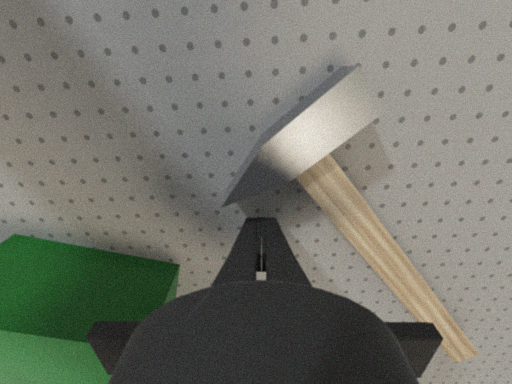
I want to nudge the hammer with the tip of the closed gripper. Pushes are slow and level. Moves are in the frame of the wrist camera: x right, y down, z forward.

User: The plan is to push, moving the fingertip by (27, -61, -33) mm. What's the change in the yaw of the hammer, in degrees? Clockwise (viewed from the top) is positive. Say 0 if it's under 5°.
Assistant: 13

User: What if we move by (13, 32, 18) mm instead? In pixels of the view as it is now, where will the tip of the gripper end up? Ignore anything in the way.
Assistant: (278, 267)

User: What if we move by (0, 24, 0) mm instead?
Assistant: (261, 264)
